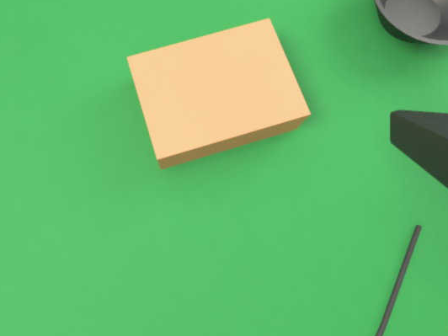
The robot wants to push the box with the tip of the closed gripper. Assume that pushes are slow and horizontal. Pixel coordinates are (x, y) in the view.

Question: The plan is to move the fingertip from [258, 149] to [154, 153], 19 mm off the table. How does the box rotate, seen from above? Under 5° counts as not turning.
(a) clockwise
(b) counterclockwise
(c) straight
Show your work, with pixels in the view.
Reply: In the view, it goes mostly left.
The center of mass is at [214, 94].
The push's line passes below the center of mass.
Pushing left, below the center of mass, turns it clockwise.
Answer: a
